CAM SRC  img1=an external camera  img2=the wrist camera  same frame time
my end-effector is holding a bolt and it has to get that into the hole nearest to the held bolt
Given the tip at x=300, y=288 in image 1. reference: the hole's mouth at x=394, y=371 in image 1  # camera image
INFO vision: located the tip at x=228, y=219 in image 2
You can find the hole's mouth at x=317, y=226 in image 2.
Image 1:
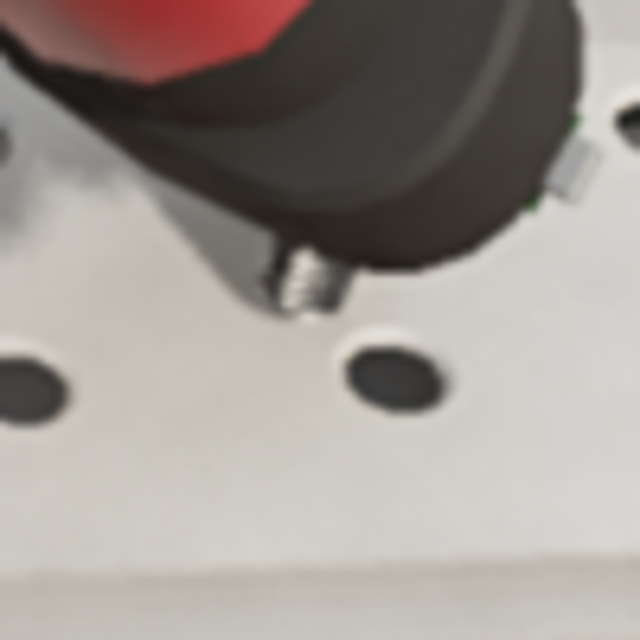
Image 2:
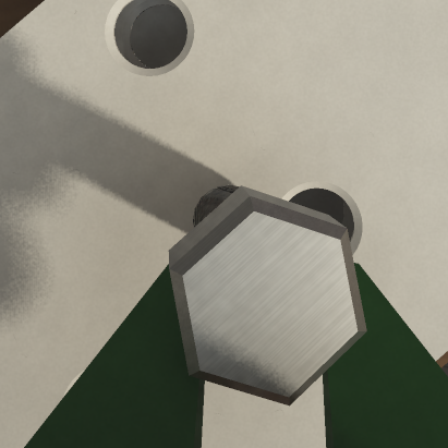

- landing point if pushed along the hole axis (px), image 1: x=295, y=308
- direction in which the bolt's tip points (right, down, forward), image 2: [-0.14, 0.06, 0.99]
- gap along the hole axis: 4.6 mm
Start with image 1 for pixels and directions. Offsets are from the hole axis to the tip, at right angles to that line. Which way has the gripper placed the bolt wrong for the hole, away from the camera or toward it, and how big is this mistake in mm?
Away from the camera, 9.1 mm.
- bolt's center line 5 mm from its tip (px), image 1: x=308, y=268
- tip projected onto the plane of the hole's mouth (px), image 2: x=229, y=215
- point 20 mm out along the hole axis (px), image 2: x=324, y=246
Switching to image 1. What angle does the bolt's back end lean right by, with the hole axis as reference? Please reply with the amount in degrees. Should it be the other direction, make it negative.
8
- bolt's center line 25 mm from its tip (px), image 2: x=239, y=241
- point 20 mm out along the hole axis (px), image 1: x=417, y=284
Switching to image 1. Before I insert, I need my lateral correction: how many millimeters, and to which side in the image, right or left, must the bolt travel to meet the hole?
18.5 mm, right
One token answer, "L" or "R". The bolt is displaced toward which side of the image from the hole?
L
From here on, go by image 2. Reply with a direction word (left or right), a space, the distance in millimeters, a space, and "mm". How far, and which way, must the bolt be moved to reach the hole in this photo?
right 20.5 mm
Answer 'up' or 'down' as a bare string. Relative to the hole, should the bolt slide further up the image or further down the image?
down
